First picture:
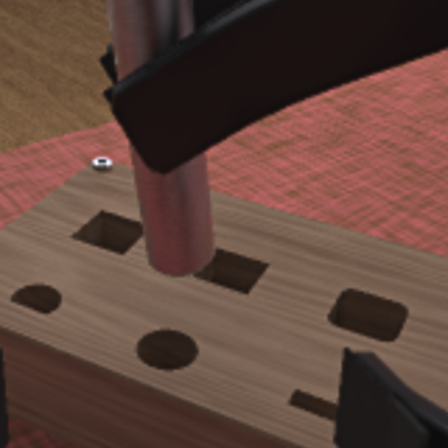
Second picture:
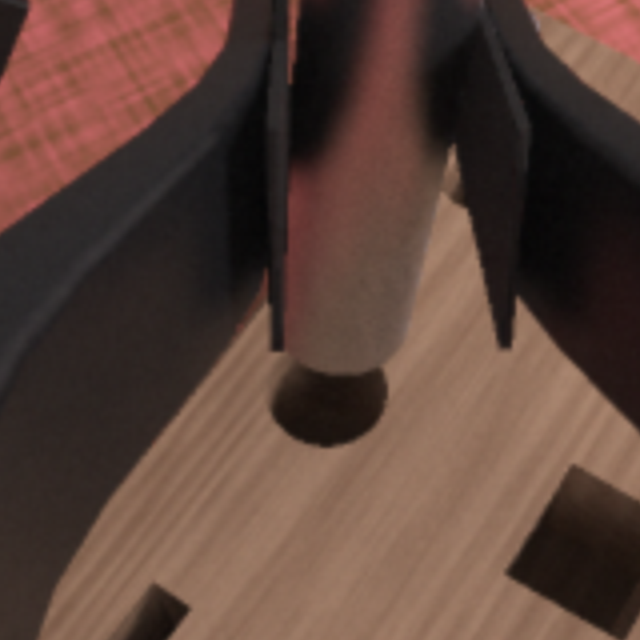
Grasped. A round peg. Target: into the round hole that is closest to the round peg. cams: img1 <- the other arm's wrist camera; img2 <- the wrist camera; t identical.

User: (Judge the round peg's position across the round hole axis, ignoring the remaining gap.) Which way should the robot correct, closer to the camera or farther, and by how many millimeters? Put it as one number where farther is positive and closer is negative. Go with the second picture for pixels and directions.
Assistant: +2.2 mm
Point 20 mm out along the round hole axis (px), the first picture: [171, 276]
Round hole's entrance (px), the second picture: [326, 390]
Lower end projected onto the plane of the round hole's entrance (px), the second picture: [334, 407]

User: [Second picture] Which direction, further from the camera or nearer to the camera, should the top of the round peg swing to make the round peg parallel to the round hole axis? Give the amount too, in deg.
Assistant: Nearer, 10°

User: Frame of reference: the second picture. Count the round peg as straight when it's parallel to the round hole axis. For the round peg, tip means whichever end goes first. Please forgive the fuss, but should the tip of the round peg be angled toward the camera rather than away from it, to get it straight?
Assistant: No
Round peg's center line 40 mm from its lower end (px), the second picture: [384, 35]
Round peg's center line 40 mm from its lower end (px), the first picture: [156, 58]
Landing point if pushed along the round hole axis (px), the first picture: [176, 346]
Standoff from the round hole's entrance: 22.5 mm
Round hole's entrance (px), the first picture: [167, 349]

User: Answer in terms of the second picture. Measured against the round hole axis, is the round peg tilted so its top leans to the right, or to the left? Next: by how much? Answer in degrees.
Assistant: Right, 4°

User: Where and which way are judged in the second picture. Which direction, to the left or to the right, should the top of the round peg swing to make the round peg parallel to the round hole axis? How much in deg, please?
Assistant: Left, 4°
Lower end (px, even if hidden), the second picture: [338, 326]
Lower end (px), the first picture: [182, 263]
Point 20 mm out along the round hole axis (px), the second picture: [328, 317]

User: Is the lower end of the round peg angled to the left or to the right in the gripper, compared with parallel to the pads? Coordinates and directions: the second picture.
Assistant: Left
